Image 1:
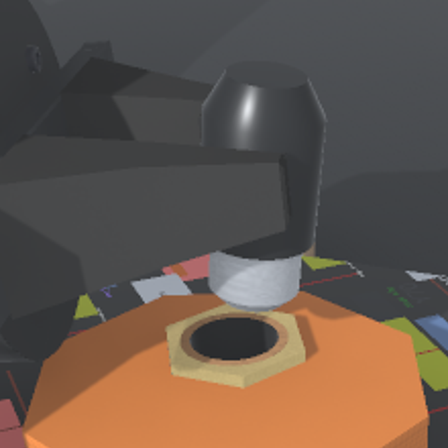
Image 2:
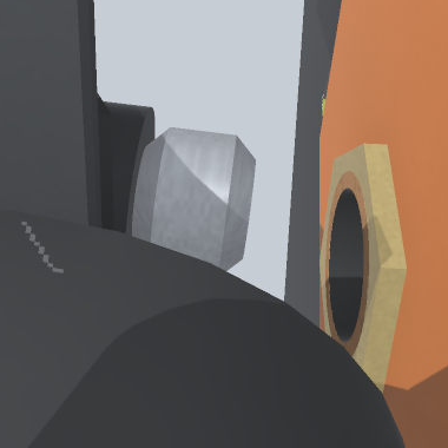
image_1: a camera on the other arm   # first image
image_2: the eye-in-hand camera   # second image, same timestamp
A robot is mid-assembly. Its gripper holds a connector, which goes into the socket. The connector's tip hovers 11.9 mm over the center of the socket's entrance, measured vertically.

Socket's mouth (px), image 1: [234, 338]
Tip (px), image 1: [253, 296]
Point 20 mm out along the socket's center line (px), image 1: [227, 251]
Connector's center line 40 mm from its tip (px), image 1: [265, 102]
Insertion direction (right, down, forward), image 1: [0.00, 0.80, 0.59]
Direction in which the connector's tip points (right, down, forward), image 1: [-0.11, 0.79, 0.61]
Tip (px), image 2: [249, 209]
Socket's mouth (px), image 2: [344, 264]
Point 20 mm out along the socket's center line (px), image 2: [183, 255]
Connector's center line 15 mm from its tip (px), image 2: [133, 193]
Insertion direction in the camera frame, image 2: [1.00, 0.05, -0.07]
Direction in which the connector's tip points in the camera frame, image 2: [0.98, 0.13, -0.15]
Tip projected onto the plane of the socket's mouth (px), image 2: [344, 214]
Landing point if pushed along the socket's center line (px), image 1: [256, 347]

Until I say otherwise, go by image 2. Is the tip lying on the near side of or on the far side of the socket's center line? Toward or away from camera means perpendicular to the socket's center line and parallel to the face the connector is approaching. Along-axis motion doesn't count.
Far side

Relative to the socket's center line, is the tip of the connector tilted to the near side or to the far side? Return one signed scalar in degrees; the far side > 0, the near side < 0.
-4

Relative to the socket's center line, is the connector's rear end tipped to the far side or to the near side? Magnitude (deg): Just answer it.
Far side, 4°

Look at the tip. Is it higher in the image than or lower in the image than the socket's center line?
Higher

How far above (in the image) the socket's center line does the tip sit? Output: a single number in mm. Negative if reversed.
6.3

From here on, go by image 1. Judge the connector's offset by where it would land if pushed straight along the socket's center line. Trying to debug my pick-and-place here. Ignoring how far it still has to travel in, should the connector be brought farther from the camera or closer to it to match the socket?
Farther

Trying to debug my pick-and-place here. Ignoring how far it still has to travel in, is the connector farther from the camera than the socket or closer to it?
Closer
